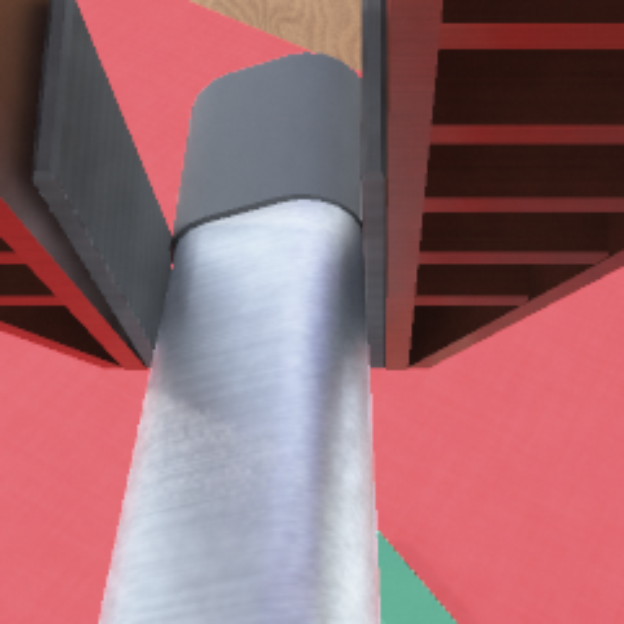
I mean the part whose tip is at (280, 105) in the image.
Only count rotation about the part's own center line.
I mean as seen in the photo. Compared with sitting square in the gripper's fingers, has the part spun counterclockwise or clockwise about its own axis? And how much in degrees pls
20° counterclockwise
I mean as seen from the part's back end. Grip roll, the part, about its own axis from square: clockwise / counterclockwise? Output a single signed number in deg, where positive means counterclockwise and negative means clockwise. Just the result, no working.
20
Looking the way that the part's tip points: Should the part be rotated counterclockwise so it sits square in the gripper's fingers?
no
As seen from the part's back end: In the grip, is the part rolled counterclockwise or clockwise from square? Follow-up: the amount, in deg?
20° counterclockwise
